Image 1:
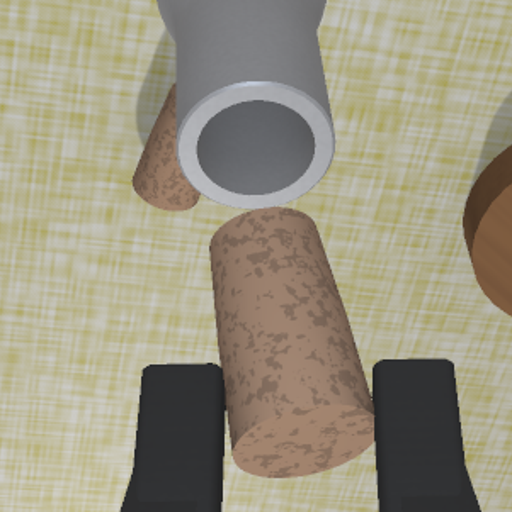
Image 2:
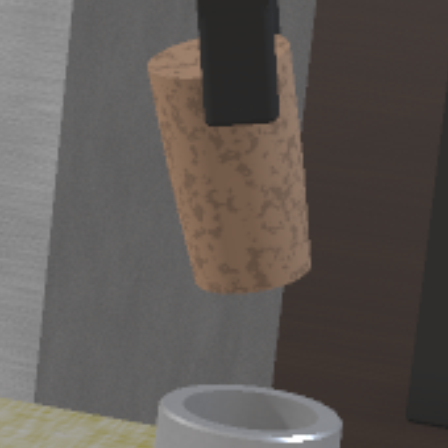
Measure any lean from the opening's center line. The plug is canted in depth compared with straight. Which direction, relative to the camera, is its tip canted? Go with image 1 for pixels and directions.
Toward the camera
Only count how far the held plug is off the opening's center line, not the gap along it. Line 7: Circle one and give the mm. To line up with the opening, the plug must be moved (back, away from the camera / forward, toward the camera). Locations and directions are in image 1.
Forward, toward the camera, 1 mm
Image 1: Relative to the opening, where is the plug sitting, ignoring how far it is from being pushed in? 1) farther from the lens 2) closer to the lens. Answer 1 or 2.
1
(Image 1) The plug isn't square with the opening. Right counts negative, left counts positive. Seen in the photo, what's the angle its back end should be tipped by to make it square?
6°
